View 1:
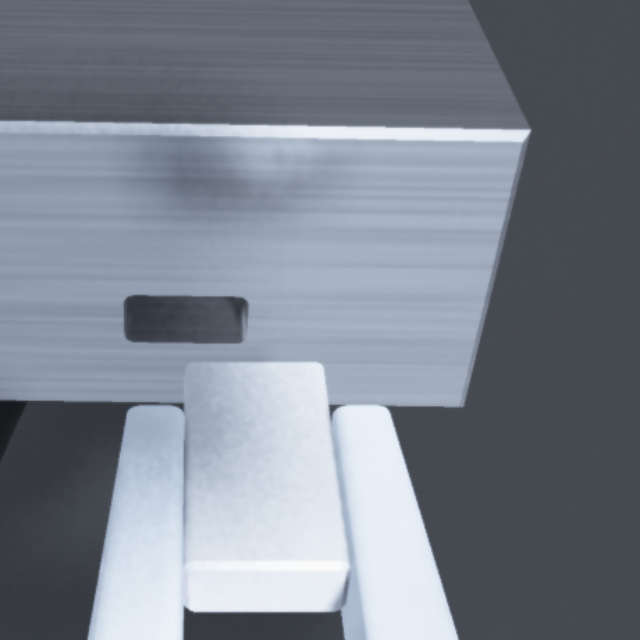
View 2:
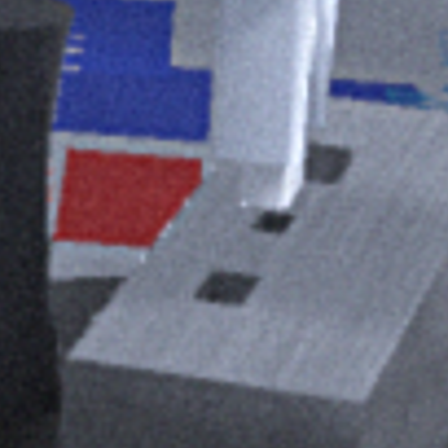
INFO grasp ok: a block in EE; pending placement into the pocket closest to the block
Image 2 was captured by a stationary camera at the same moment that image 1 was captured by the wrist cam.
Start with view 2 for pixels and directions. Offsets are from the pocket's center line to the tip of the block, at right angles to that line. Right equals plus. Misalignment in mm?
4.9 mm
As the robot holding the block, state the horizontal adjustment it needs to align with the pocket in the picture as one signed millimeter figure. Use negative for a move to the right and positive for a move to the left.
+4.9 mm
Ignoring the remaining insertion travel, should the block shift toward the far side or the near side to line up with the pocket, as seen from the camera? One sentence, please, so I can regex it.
It should shift toward the far side.
